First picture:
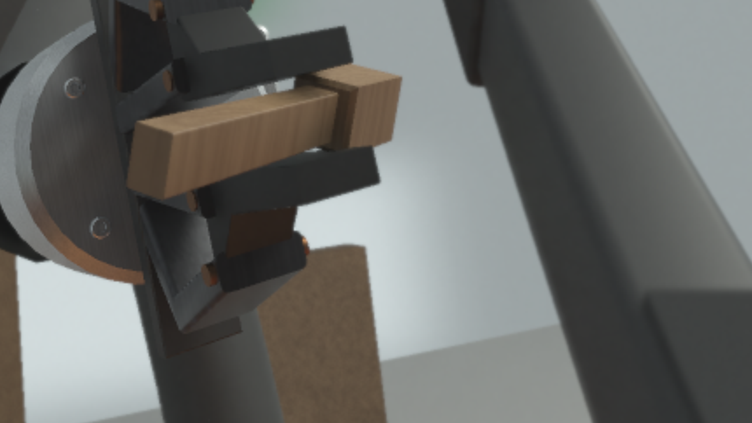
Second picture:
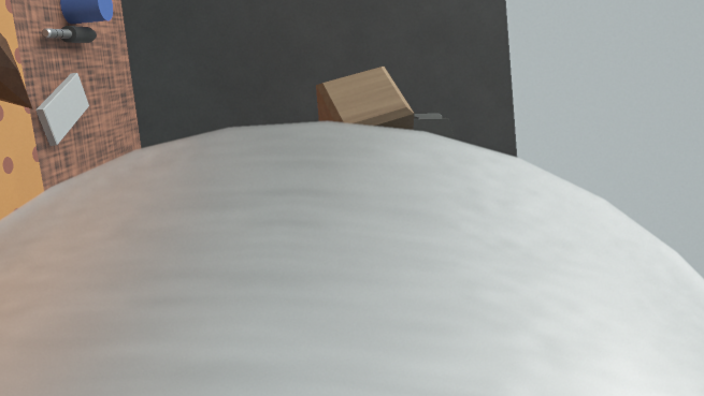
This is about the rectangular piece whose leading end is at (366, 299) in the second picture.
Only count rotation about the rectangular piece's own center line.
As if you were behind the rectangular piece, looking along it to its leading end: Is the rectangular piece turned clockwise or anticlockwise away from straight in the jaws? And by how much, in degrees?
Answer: 24° anticlockwise
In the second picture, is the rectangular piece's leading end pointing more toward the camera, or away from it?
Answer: away
